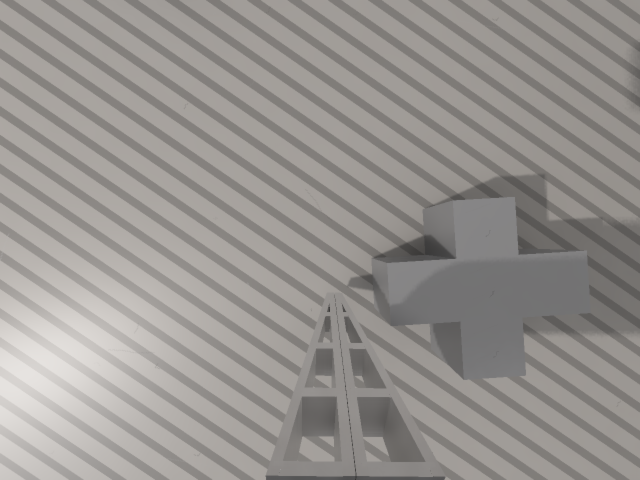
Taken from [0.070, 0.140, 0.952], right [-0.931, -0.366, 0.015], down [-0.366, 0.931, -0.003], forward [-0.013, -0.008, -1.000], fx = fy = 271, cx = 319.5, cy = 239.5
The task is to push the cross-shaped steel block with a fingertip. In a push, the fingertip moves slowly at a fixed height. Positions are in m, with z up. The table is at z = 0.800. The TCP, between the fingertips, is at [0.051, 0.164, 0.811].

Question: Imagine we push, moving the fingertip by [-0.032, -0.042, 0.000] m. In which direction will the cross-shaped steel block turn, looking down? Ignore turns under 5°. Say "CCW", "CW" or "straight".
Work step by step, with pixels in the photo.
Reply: The push goes from [334, 296] to [419, 243].
In the photo, it goes mostly right.
The center of mass is at [467, 282]. Projected to the push's height, it's at [461, 280].
The push's line passes above the center of mass.
Pushing right, above the center of mass, turns it clockwise.
Answer: CW

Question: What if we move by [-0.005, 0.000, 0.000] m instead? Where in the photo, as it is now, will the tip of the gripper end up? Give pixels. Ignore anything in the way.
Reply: [343, 299]

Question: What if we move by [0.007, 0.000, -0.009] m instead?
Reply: [320, 287]
